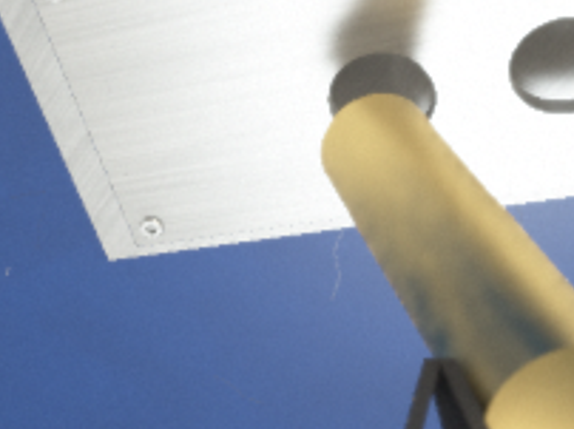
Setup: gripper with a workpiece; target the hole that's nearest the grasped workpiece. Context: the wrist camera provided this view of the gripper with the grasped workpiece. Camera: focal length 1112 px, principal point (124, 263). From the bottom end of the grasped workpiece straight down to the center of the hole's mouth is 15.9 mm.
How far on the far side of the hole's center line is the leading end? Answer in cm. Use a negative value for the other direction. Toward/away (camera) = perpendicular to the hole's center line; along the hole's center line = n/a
-0.1
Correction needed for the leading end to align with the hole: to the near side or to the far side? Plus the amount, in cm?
Far side, 0.1 cm
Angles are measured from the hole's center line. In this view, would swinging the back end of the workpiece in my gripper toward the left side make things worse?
No
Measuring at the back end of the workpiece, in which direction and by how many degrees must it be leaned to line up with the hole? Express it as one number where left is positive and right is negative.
+18°
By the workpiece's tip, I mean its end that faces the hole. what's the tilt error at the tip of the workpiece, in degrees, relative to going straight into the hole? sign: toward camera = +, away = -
-10°
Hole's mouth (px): (381, 100)
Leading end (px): (375, 146)
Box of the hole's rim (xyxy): [327, 52, 437, 144]
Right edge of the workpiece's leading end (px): (429, 141)
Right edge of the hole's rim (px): (437, 102)
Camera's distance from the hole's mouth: 21.0 cm
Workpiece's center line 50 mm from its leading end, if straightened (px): (359, 350)
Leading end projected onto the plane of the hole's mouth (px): (378, 96)
